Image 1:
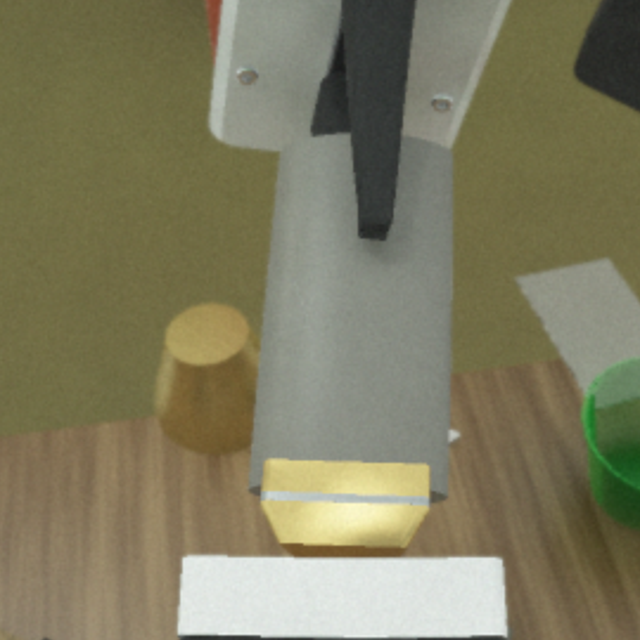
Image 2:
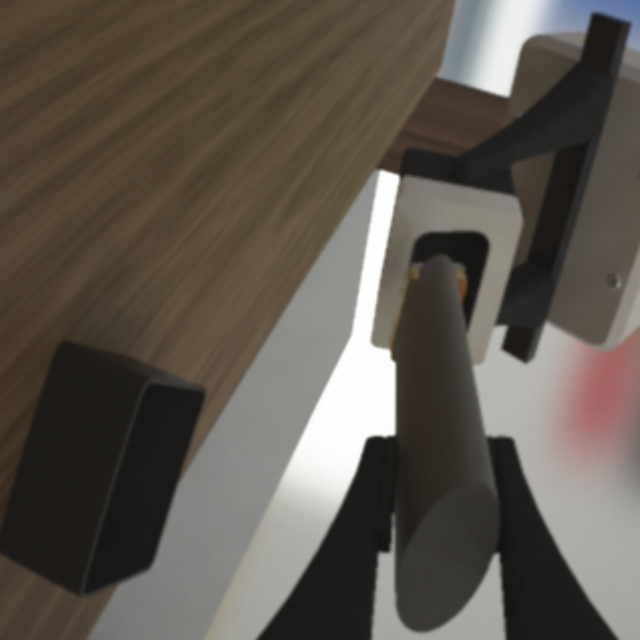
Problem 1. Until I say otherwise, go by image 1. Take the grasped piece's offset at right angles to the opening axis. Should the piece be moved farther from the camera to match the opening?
No

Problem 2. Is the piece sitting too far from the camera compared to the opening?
Yes

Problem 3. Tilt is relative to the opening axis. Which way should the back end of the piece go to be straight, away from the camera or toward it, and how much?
Away from the camera, 3.1 degrees.

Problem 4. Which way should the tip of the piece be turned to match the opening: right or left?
Right

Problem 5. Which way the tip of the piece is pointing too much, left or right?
It points too much to the left.

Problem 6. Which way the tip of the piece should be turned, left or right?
It should be turned to the right.
